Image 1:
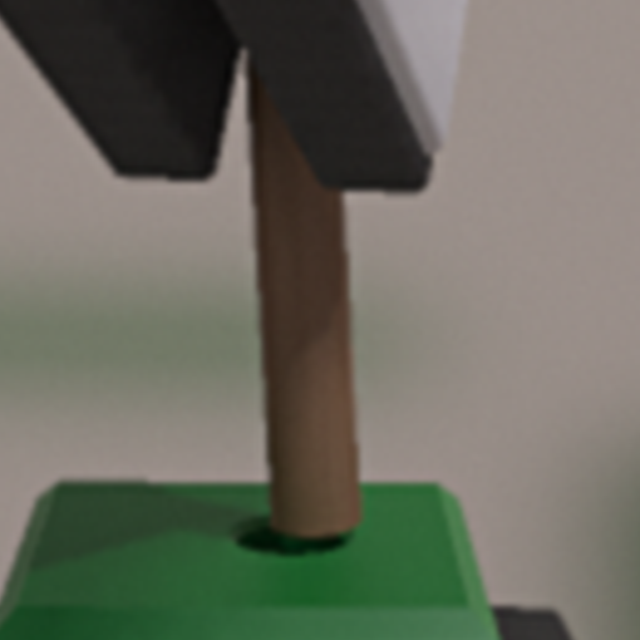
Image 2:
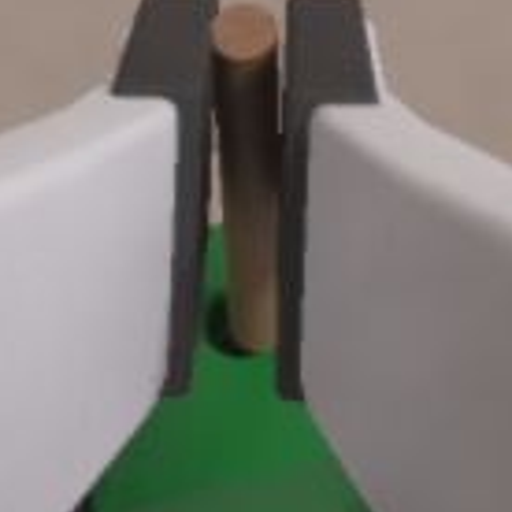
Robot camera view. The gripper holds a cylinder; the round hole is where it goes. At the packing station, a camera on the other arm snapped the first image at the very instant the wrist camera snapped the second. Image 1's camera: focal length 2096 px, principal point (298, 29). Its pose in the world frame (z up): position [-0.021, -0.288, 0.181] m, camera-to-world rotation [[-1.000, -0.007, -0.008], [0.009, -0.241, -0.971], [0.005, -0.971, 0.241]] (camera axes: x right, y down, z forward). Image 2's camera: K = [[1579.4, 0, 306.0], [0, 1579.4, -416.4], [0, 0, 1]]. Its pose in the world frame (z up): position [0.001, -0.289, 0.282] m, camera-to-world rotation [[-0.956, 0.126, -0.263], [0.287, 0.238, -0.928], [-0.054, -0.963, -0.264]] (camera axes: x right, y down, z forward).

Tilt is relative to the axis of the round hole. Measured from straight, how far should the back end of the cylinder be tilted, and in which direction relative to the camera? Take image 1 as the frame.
2°, away from the camera
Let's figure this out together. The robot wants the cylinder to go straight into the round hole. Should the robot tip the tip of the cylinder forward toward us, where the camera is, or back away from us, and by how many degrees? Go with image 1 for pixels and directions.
Forward toward us, 2 degrees.
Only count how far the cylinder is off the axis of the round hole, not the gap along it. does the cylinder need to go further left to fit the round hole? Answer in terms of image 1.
yes
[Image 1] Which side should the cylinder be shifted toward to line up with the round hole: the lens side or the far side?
the far side
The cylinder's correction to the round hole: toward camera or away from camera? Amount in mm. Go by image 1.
Away from camera, 1 mm.
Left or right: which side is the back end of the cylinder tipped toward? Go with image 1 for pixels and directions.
Left
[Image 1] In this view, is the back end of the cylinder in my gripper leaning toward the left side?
Yes
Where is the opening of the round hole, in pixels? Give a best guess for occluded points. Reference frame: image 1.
(291, 534)
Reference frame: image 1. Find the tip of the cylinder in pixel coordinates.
(316, 519)
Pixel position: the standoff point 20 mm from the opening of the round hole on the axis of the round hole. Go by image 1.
(293, 175)
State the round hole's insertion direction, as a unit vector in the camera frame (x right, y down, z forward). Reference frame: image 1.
[-0.01, 1.00, 0.09]
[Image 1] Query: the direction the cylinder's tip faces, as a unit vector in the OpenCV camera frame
[0.05, 0.99, 0.12]
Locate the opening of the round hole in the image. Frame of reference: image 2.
(238, 321)
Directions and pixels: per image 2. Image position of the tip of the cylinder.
(258, 324)
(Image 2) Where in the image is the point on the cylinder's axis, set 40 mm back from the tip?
(244, 38)
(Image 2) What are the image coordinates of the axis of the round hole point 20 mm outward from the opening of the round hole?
(243, 181)
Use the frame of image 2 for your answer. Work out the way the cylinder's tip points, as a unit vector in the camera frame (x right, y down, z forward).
[0.01, 0.80, 0.59]
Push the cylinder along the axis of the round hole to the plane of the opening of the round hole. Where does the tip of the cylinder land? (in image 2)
(257, 332)
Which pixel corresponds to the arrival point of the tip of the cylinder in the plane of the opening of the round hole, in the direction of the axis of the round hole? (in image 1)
(316, 542)
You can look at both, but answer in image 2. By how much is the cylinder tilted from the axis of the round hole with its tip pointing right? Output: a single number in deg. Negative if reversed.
3
